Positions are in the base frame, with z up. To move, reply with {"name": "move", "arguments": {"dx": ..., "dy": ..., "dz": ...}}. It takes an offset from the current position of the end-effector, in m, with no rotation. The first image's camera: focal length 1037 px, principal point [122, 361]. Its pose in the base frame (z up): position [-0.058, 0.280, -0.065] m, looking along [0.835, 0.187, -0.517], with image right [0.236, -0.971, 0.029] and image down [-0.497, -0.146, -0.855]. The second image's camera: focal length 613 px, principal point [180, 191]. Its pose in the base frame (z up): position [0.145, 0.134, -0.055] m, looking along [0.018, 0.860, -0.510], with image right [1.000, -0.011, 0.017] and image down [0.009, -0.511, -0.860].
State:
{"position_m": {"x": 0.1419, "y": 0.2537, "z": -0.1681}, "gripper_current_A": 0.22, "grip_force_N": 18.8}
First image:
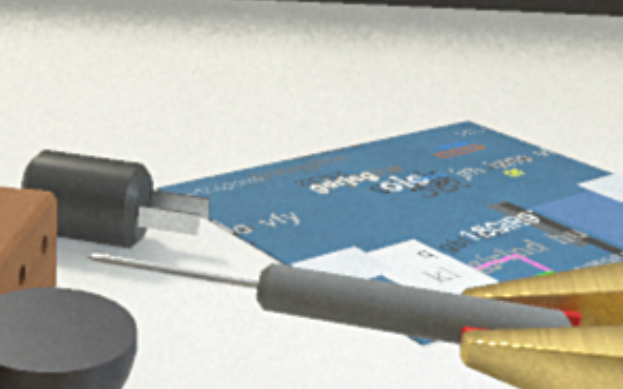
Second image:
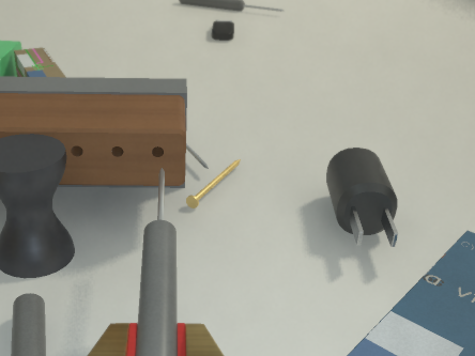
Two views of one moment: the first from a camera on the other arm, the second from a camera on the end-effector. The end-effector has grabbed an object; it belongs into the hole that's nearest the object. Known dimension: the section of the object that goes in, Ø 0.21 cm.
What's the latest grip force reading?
18.8 N
